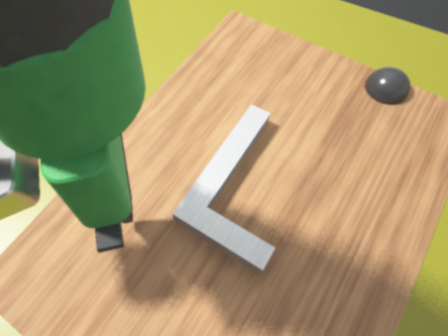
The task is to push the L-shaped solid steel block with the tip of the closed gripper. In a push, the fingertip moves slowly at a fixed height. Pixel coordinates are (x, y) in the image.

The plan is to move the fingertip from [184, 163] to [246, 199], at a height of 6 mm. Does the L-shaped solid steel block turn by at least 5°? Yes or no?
No
